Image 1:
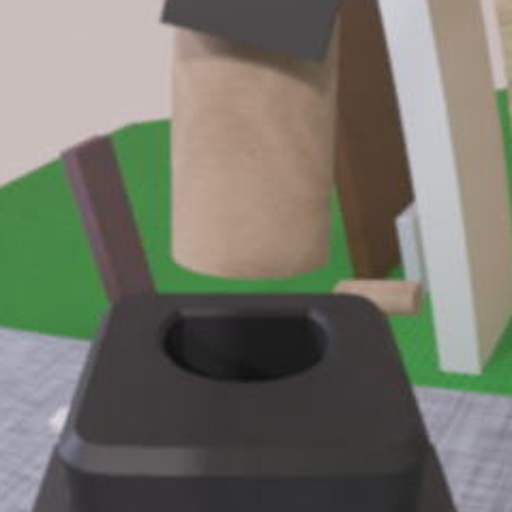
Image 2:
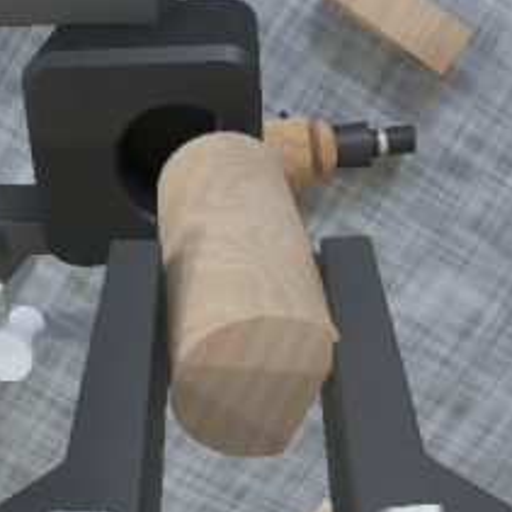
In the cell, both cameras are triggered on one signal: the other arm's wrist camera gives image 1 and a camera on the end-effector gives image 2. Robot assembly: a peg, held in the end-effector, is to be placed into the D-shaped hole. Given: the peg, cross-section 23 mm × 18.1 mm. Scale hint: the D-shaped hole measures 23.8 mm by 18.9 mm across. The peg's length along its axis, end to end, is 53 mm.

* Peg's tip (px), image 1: (251, 253)
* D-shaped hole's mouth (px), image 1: (246, 333)
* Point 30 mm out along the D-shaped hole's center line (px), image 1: (246, 126)
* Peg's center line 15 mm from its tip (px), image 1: (253, 152)
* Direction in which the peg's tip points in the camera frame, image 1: [-0.02, 0.95, 0.31]
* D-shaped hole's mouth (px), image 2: (180, 168)
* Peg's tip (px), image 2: (223, 192)
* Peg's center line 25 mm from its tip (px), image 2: (238, 268)
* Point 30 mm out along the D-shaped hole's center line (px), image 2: (167, 251)
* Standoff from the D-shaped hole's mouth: 9 mm
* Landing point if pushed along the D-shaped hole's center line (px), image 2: (224, 170)
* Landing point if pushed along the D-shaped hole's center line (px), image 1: (250, 307)
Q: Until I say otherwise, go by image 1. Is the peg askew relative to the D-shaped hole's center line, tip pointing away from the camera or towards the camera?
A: Towards
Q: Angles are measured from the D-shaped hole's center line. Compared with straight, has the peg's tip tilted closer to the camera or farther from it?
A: Closer to the camera.
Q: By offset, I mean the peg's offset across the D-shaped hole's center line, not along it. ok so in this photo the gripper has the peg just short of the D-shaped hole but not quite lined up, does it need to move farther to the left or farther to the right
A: farther to the left
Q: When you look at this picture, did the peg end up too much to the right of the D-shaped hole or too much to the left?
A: right
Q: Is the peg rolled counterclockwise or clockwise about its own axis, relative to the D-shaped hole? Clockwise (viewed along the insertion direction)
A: Clockwise
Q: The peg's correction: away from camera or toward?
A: Toward the camera.
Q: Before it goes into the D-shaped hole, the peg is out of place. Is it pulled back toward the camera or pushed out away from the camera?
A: Pushed out
